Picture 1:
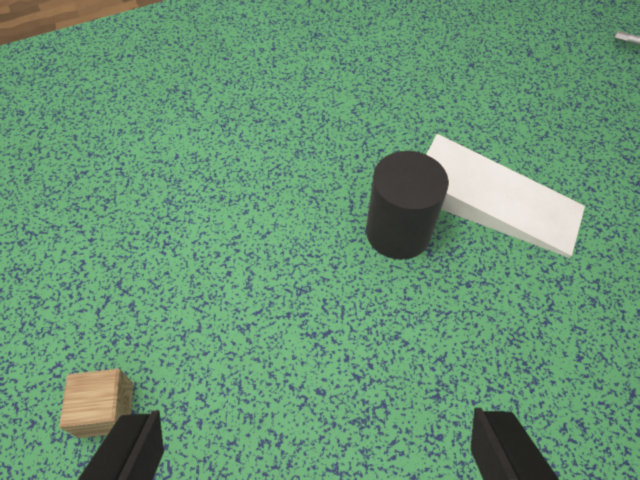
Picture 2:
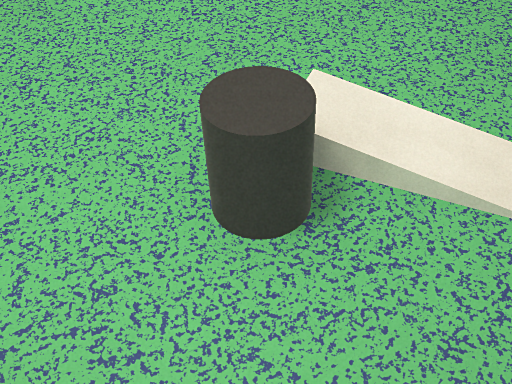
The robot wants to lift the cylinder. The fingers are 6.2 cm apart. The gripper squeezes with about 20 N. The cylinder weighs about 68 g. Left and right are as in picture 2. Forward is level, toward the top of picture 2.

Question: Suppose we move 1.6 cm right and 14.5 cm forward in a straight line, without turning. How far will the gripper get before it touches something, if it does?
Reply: All the way
